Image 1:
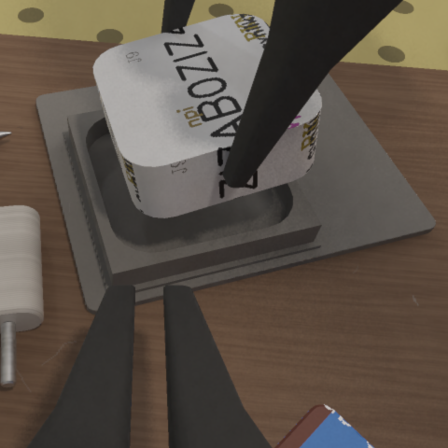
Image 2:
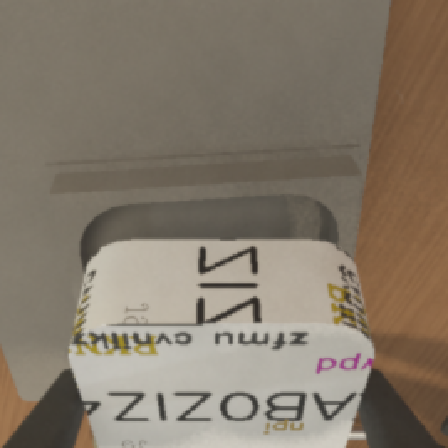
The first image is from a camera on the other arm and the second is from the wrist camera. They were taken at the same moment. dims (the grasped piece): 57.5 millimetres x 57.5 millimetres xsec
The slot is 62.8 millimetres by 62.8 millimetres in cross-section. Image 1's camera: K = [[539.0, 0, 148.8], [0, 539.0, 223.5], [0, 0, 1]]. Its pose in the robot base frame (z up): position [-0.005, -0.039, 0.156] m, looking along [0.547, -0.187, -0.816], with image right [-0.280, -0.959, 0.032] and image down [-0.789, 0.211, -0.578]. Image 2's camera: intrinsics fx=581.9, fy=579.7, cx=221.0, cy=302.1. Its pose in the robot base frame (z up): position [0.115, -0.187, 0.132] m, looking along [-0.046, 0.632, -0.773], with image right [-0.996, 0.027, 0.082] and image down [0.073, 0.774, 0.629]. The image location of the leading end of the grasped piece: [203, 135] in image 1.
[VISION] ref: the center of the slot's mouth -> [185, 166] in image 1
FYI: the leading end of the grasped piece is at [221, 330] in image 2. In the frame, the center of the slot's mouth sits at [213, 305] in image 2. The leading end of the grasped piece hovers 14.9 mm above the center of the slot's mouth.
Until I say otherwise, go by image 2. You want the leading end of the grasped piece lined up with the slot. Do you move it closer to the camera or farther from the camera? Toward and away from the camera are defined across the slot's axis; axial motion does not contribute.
Farther
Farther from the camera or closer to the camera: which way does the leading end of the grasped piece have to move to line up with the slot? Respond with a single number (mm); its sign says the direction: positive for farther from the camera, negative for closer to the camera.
4
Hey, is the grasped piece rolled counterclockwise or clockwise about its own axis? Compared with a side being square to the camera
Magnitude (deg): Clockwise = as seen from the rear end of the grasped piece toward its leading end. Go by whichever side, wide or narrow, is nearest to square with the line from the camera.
0.0°
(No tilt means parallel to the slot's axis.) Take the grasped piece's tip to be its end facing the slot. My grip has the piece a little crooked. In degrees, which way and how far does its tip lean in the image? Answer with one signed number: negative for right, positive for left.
-5.4°
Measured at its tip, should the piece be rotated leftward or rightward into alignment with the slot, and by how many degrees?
Leftward, 5.4°
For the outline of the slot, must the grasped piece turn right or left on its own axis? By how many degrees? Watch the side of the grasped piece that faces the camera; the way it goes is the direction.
Left, 1.2°
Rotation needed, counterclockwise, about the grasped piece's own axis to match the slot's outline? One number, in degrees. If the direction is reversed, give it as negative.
1.2
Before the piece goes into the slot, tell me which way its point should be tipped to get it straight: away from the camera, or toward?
Away
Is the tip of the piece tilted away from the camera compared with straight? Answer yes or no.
no
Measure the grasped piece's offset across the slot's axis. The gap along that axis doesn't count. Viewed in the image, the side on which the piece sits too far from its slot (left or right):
Right
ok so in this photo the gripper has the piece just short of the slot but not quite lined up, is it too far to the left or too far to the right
too far to the right
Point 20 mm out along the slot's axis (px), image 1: [191, 124]
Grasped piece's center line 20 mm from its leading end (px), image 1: [199, 86]
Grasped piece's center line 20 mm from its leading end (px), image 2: [221, 402]
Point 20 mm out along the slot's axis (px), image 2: [219, 358]
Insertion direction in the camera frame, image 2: [-0.08, -0.63, 0.77]
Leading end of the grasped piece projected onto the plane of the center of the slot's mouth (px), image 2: [216, 291]
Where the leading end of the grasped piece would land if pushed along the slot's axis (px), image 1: [198, 166]
